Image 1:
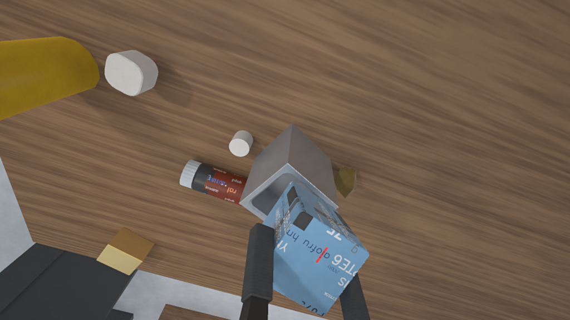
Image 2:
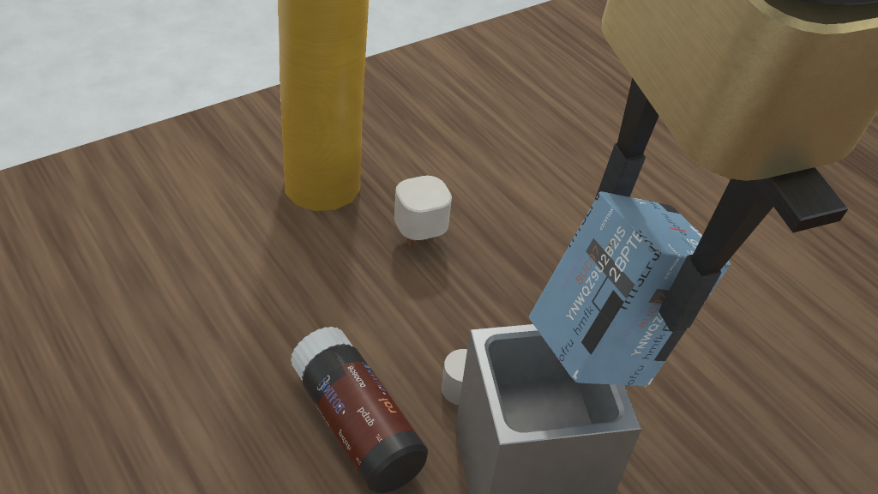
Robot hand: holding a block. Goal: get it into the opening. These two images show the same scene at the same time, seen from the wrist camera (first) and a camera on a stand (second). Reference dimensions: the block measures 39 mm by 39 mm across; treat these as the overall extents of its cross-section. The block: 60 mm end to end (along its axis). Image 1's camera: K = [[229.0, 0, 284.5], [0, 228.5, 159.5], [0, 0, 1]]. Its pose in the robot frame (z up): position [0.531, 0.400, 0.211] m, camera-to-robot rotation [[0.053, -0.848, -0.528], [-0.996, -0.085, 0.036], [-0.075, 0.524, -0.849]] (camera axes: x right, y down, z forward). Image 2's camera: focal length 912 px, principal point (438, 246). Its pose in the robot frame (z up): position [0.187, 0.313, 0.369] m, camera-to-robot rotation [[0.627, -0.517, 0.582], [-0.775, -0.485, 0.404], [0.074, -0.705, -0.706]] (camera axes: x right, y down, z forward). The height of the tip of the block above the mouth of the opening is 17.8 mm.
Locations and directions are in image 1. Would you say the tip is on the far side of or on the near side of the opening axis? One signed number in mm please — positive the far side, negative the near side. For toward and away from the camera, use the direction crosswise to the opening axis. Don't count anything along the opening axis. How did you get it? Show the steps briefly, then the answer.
Image 1: tip at (299, 216), opening at (288, 205)
Image 2: tip at (587, 351), opening at (552, 376)
Let g be the gap along the axis, d the offset away from image 1's camera, and s the offset to the right in image 1
s ≈ 8.8 mm
In image 1 it looks 7.1 mm out along the axis: 0.68 g + 0.73 d - 0.03 s = 7.1
In image 2 it looks 13.4 mm out along the axis: 0.62 g - 0.73 d - 0.27 s = 13.4
Solving: g = 17.8 mm, d = -6.5 mm
Answer: -6.5
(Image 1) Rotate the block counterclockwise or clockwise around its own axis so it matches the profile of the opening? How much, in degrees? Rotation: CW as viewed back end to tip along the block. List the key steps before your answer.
Across its tip, its midline runs from (284, 237) to (314, 195)
Matched to the opening, that would run from (280, 235) to (317, 198)
So it's rolled about 11° counterclockwise
Answer: clockwise, 11°
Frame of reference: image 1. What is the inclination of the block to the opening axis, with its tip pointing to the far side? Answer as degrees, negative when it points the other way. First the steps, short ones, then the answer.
If it were straight, the block would be seen about 46° from end-on
It's seen about 23° from end-on
Its back end leans 46 - 23 = 23° to the near side, so its tip points to the far side
Answer: 23
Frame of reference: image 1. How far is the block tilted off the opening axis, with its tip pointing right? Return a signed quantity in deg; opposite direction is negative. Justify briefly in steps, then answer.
Tip at (299, 216)
50 mm back along its center line: (309, 254)
If it were straight, that would be at (297, 285)
The difference has a component of 10.2 px right
At about 1.94 px/mm, that's 10.2 / 1.94 = 5.3 mm
Its back end leans asin(5.3 / 50) = 6° that way, so its tip points left
Answer: -6
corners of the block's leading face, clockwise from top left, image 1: (291, 180), (335, 209), (305, 251), (262, 224)
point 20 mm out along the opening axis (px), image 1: (286, 224)
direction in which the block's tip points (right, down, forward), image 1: [-0.05, -0.14, 0.99]
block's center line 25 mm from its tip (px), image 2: (618, 301)
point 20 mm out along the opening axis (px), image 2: (561, 345)
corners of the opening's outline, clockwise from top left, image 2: (486, 338), (590, 328), (623, 418), (511, 430)
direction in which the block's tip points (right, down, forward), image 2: [-0.40, 0.81, 0.44]
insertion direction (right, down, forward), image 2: [-0.07, 0.70, 0.71]
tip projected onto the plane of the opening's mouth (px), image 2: (579, 378)
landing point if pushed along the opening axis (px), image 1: (299, 200)
